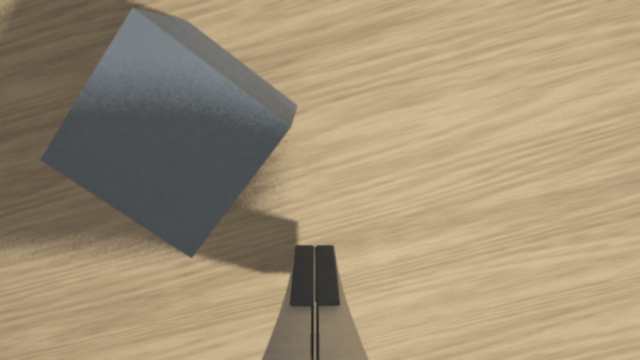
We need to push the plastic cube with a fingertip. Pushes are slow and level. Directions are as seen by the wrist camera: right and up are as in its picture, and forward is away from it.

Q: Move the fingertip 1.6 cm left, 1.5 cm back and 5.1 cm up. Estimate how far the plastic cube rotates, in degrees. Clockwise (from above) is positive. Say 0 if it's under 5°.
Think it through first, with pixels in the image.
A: The push goes from (314, 272) to (247, 79).
In the image, it goes mostly up.
The center of mass is at (189, 128). Projected to the push's height, it's at (198, 122).
The push's line passes right of the center of mass.
Pushing up, right of the center of mass, turns it counterclockwise.
Answer: -39

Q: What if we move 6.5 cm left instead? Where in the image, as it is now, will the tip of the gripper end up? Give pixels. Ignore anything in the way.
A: (81, 272)
